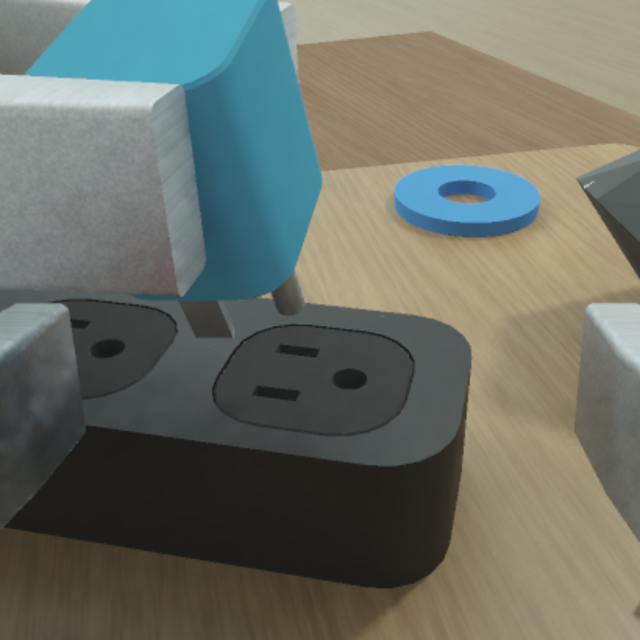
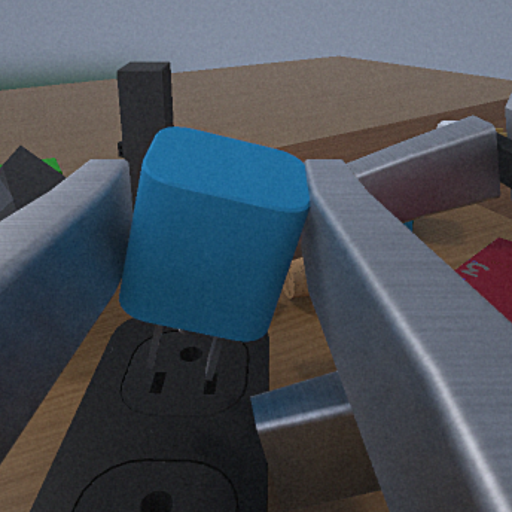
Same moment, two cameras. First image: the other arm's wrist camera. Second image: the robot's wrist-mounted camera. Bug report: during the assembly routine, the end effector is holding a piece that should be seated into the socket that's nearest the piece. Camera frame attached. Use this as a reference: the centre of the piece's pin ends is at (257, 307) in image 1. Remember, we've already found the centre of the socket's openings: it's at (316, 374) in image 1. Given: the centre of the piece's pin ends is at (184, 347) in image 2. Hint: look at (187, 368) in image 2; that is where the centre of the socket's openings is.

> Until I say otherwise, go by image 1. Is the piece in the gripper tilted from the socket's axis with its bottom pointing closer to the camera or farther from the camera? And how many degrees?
Farther, 12°
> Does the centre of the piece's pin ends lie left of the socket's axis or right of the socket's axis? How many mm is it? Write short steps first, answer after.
Bottom at (257, 307), socket at (316, 374)
Gap along the axis ≈ 13.0 mm
Pushed straight in, it lands at (262, 372)
Its miss has a component of 52.9 px left
Scale that way ≈ 5.88 px/mm
Offset = 52.9 / 5.88 = 9.0 mm
Final answer: Left, 9.0 mm
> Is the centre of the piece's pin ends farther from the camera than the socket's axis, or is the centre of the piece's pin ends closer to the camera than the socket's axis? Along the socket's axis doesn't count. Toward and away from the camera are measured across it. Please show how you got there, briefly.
Image 1: bottom at (257, 307), socket at (316, 374)
Image 2: bottom at (184, 347), socket at (187, 368)
Let g be the gap along the axis, d the offset away from image 1's camera, and s the offset to the right in image 1
s ≈ -9.0 mm
In image 1 it looks 11.4 mm out along the axis: 0.81 g + 0.59 d + 0.02 s = 11.4
In image 2 it looks -0.5 mm across the axis (right is positive): -0.99 d - 0.15 s = -0.5
Solving: g = 12.9 mm, d = 1.9 mm
Final answer: Farther
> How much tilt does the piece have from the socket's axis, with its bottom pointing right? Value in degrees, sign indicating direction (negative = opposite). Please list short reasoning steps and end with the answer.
Bottom at (257, 307)
30 mm back along its center line: (197, 150)
If it were straight, that would be at (241, 126)
The difference has a component of 42.8 px left
At about 7.35 px/mm, that's 42.8 / 7.35 = 5.8 mm
Its rear end leans asin(5.8 / 30) = 11° that way, so its bottom points right
Final answer: 11
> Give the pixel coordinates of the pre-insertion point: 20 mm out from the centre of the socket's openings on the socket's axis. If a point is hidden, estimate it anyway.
(311, 271)
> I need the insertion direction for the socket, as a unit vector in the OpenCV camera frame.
[-0.02, 0.84, 0.55]
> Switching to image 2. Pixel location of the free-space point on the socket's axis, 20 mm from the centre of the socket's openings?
(183, 298)
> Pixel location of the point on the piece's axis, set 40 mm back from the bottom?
(222, 197)
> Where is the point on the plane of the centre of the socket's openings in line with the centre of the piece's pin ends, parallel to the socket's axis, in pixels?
(186, 394)
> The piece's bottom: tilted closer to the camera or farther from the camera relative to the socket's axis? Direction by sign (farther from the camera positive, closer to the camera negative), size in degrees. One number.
10
